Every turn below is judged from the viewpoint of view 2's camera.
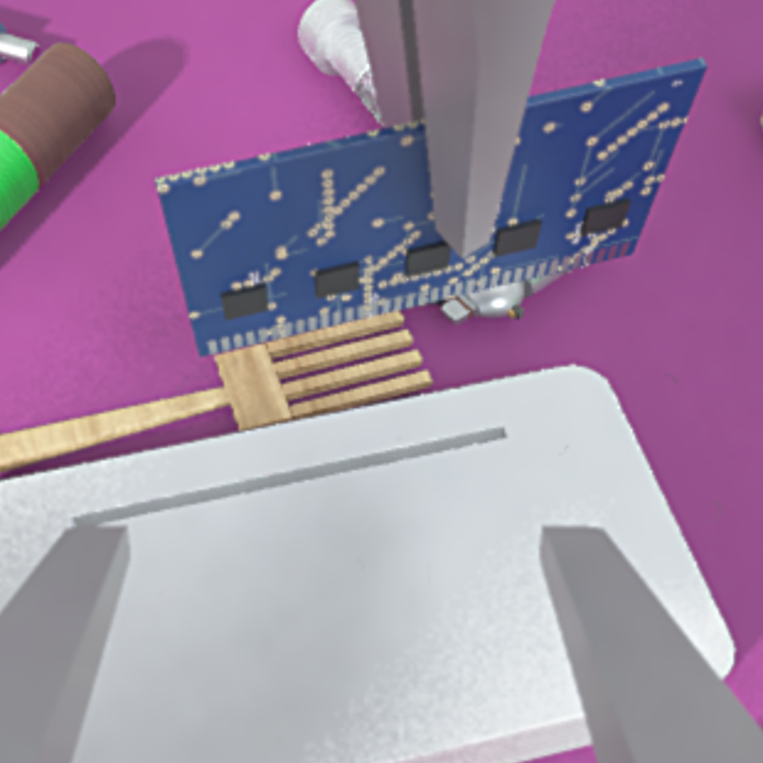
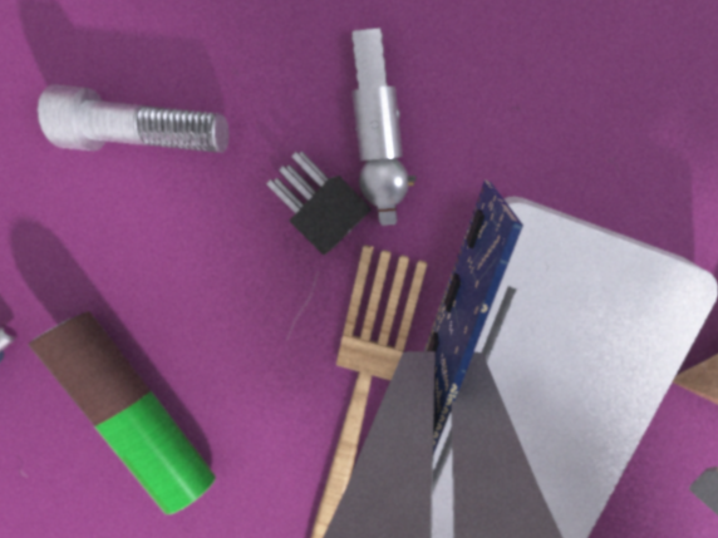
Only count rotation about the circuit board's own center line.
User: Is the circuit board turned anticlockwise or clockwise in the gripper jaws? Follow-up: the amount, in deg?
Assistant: 18° clockwise
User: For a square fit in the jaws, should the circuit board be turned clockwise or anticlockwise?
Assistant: anticlockwise
